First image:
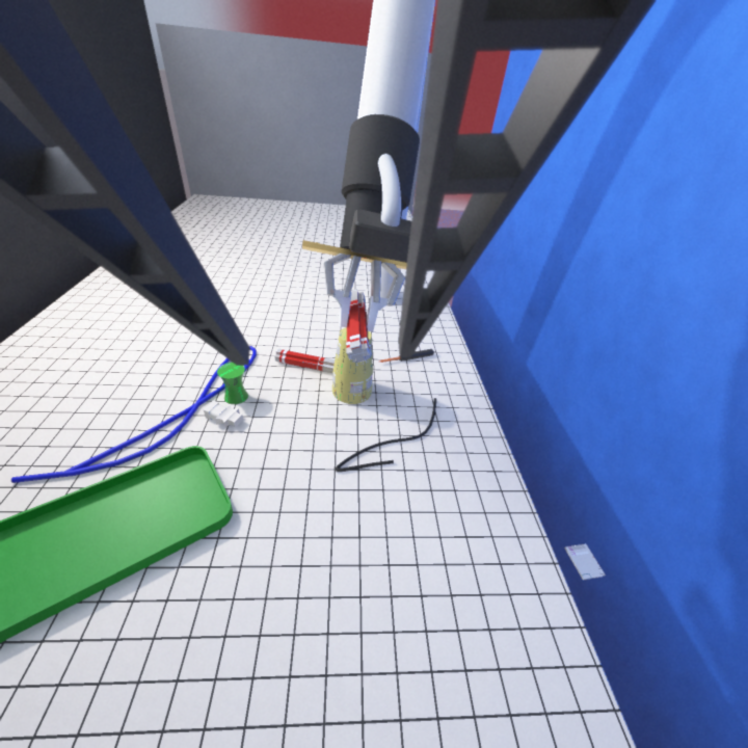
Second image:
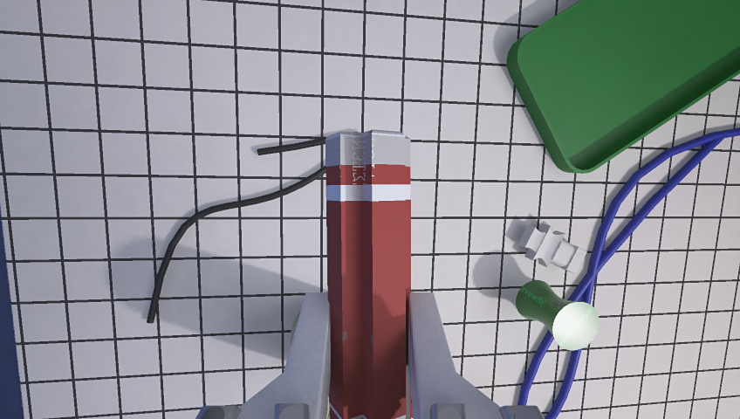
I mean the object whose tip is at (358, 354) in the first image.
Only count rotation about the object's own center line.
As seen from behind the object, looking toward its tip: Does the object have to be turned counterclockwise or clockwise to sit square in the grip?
counterclockwise

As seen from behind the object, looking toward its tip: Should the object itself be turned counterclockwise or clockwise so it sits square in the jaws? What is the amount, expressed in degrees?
29° counterclockwise

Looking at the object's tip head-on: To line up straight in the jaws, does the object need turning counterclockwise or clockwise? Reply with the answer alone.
clockwise

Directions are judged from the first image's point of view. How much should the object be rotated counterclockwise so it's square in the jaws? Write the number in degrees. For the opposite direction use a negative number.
-29
